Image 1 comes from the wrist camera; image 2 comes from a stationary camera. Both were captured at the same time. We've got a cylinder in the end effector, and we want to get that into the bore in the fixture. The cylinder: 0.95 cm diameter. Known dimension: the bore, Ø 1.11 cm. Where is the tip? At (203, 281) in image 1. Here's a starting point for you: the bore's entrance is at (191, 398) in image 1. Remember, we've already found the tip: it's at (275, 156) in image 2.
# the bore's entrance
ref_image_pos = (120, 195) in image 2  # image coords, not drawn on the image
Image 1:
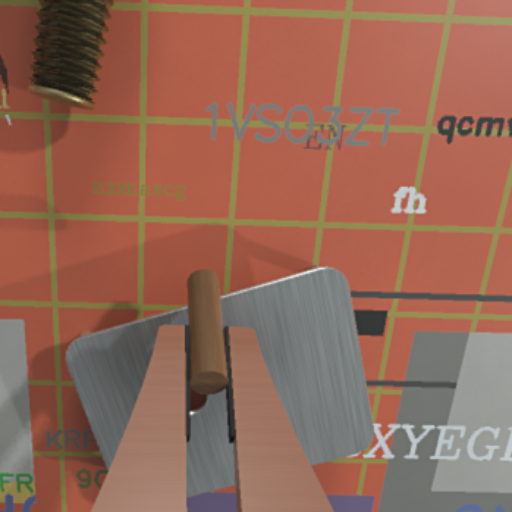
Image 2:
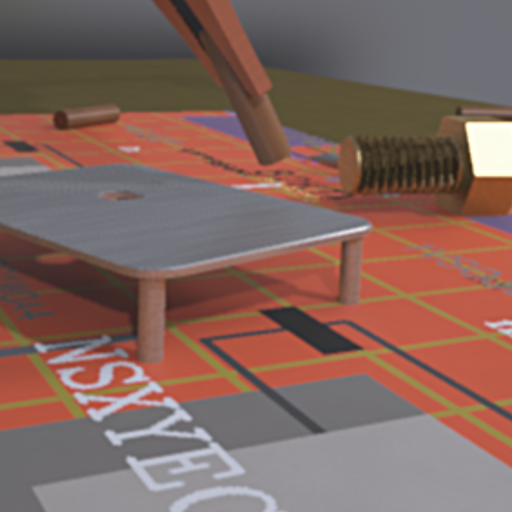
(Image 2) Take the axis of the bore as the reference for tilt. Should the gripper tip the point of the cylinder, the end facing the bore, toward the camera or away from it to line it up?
Toward the camera
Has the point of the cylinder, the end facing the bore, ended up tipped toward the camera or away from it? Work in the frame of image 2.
Away from it
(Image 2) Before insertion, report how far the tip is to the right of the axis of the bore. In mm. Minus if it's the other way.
+39.2
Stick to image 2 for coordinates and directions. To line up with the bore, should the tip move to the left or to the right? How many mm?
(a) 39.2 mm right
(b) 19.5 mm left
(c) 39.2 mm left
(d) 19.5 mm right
c
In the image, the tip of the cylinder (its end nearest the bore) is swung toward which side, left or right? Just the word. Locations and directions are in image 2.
right
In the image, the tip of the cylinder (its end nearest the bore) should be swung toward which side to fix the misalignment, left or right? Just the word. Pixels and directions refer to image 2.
left
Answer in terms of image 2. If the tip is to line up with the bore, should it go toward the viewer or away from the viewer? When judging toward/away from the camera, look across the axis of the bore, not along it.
Toward
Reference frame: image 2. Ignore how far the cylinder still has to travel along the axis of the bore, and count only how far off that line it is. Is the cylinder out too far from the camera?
Yes
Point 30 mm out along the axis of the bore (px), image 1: (197, 442)
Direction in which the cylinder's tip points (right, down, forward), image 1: [0.01, -0.75, 0.66]
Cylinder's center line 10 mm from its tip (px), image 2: (260, 124)
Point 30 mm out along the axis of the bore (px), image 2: (123, 74)
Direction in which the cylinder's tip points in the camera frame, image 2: [0.39, 0.86, 0.34]
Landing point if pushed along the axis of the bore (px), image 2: (273, 187)
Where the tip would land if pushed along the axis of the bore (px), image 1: (201, 276)
